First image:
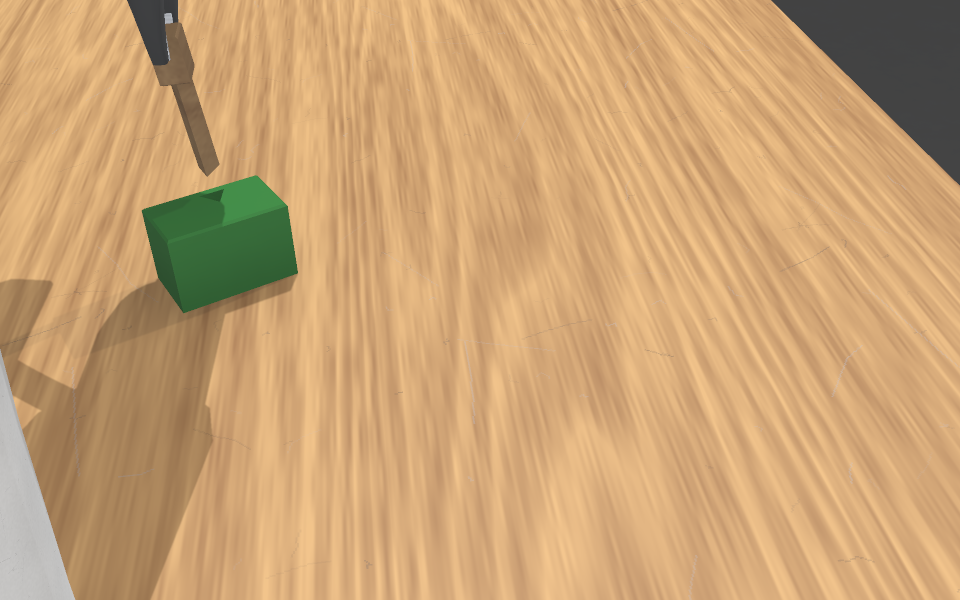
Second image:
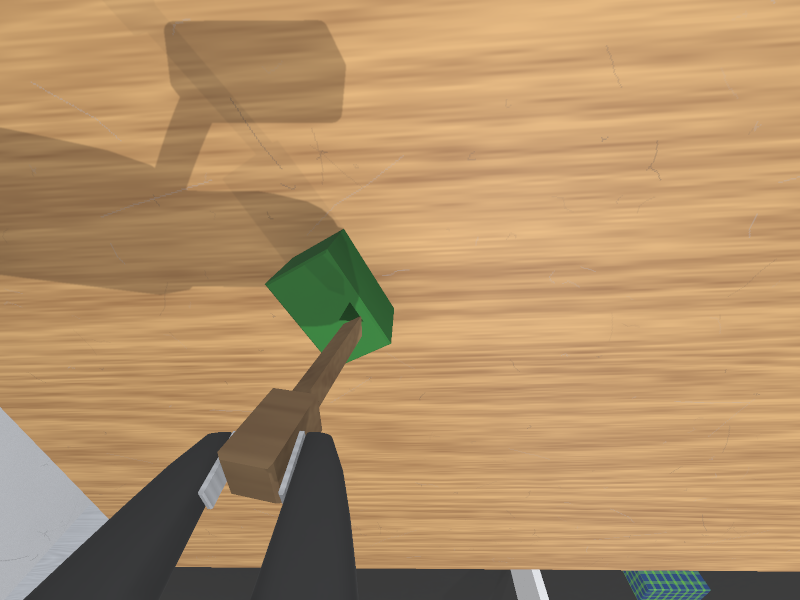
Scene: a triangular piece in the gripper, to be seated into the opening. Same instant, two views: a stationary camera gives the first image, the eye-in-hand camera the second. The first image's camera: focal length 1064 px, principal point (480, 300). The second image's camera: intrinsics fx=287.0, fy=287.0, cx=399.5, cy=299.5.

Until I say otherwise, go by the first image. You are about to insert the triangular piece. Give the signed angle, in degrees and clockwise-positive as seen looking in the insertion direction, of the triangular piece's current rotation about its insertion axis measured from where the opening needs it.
+28.6°

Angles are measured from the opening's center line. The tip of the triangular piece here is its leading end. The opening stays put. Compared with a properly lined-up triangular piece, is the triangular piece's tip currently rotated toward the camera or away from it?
The tip is rotated 8.3° away from the camera.

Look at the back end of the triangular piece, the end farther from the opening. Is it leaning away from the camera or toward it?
Toward it

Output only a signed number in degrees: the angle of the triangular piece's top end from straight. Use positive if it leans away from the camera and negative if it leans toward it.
-8.3

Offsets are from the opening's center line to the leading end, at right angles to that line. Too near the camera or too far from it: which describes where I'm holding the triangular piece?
Too far from it.

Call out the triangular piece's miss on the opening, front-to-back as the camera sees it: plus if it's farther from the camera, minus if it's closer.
+4.9 mm

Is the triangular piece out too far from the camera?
Yes

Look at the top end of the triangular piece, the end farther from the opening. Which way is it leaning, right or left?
Left

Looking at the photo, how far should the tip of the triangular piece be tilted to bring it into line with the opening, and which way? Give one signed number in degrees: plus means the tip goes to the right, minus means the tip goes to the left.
-5.6°
